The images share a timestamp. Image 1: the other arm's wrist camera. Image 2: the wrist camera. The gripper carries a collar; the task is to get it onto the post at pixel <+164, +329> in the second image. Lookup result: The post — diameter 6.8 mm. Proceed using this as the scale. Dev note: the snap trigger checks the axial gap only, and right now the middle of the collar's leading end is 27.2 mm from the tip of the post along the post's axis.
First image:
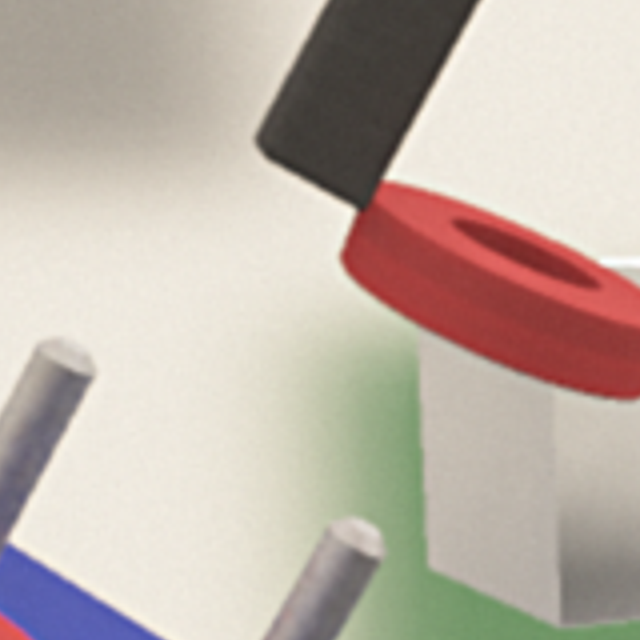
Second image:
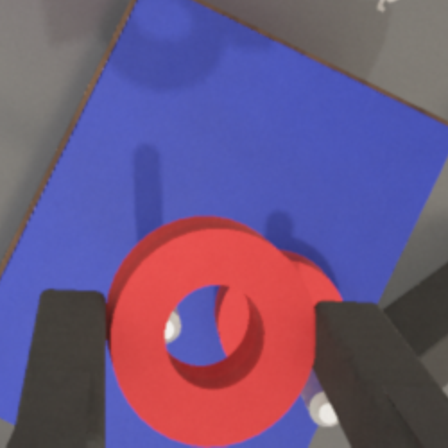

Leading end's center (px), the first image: (495,324)
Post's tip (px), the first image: (365,527)
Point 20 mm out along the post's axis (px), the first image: (461,362)
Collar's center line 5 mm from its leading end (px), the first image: (517,275)
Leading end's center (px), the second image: (202,316)
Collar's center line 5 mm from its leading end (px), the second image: (211,330)
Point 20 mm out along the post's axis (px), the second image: (173,386)
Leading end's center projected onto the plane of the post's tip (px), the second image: (183,252)
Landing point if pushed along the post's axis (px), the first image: (353,568)

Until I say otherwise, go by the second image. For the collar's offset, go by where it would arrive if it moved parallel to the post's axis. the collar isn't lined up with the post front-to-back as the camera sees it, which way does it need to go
back, away from the camera

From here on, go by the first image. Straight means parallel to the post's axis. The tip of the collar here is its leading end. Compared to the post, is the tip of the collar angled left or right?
Right.
